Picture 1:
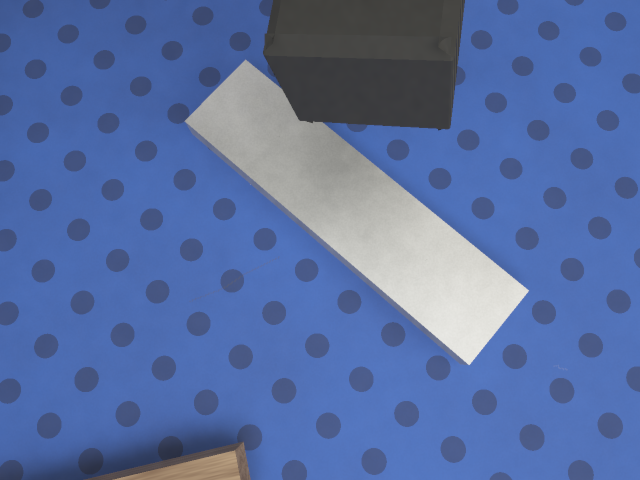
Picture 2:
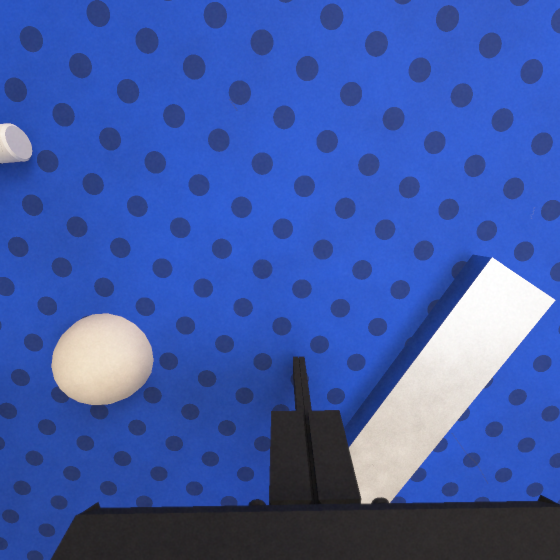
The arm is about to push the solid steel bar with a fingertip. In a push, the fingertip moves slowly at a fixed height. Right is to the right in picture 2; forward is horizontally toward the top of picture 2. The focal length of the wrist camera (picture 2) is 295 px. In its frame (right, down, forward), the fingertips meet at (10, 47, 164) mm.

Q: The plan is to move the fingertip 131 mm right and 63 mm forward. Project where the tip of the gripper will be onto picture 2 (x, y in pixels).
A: (554, 251)

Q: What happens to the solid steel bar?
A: It slides, and turns clockwise by about 15° (seen from above).
